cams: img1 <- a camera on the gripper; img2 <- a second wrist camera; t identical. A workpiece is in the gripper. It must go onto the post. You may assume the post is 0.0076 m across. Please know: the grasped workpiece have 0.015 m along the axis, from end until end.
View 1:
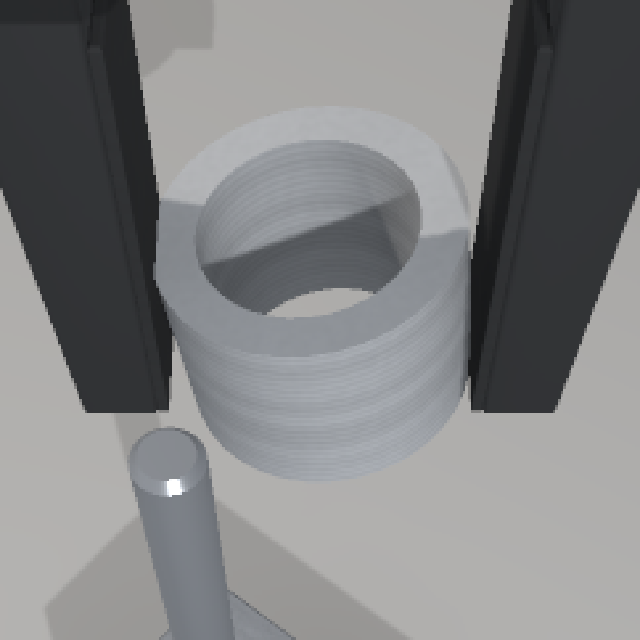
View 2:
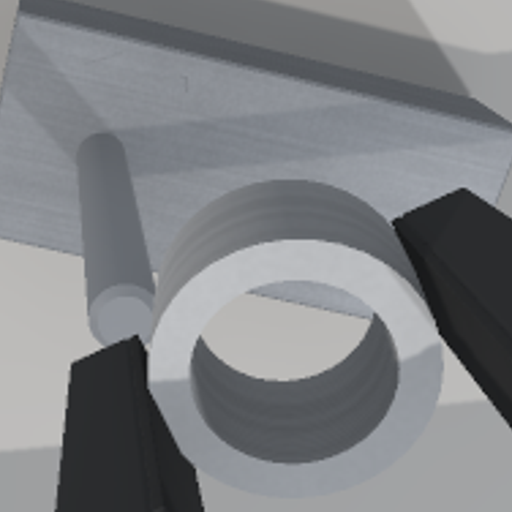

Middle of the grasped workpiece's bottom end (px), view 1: (330, 366)
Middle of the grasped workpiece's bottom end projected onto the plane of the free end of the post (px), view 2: (262, 256)
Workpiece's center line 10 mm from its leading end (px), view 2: (289, 348)
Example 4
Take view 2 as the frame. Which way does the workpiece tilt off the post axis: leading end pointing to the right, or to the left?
Right
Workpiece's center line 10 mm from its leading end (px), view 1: (315, 276)
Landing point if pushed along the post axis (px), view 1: (329, 452)
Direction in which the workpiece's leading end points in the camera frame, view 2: [0.11, -0.43, 0.90]
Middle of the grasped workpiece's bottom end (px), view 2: (283, 300)
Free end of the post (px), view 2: (125, 322)
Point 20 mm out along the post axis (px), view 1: (134, 298)
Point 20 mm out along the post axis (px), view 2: (138, 410)
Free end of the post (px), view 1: (166, 455)
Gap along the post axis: 11.8 mm
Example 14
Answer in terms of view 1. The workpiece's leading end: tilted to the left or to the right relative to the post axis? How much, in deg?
Right, 7 degrees
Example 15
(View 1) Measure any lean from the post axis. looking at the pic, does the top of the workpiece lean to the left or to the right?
left
